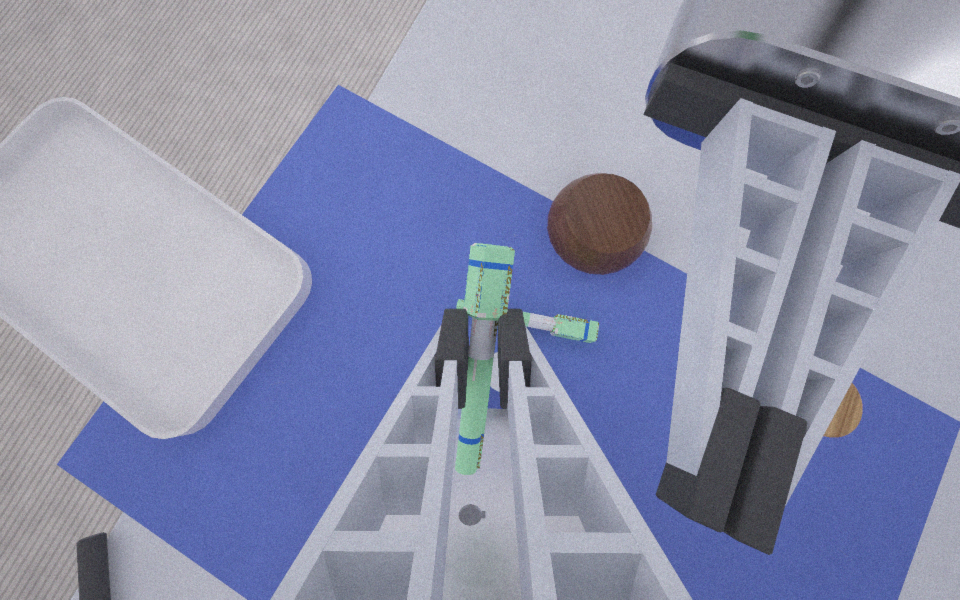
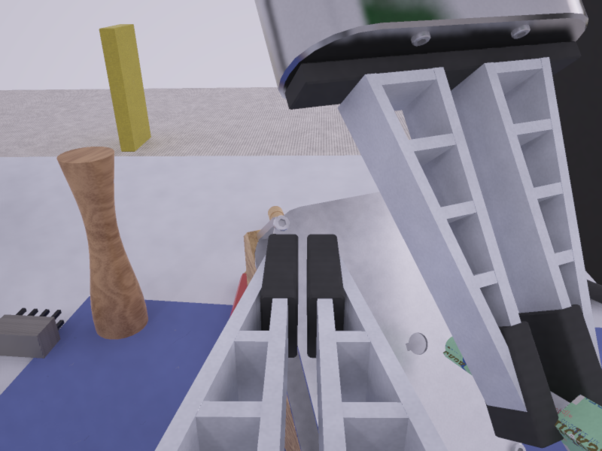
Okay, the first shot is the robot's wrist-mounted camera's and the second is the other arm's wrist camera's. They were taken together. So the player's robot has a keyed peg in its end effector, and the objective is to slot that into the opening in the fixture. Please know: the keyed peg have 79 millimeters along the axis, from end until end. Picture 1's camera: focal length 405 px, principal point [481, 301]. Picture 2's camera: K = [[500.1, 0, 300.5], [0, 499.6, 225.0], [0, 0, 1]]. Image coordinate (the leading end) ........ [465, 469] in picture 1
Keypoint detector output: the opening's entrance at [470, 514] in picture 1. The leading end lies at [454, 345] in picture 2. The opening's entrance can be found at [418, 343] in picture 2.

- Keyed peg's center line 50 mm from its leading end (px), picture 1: [482, 331]
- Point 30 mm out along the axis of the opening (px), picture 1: [469, 457]
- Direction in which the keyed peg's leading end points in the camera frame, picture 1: [-0.12, 0.99, 0.12]
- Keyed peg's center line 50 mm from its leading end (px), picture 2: [556, 411]
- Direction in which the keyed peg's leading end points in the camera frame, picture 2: [-0.26, -0.13, 0.96]
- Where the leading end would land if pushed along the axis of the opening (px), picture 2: [422, 346]
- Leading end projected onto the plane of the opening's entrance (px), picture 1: [466, 511]
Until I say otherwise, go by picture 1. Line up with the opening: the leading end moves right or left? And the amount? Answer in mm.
Right, 1 mm
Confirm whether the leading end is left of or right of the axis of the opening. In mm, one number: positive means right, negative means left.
-1
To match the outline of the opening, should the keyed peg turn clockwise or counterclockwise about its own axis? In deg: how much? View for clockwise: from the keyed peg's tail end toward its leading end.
Clockwise, 26°
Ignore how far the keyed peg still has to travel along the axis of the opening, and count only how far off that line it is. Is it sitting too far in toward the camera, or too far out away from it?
Too far out away from it
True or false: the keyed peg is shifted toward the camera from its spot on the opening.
False
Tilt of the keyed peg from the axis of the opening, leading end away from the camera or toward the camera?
Toward
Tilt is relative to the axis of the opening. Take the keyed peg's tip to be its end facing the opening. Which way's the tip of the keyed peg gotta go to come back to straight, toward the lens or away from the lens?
Away
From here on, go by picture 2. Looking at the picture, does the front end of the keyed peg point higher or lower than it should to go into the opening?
higher
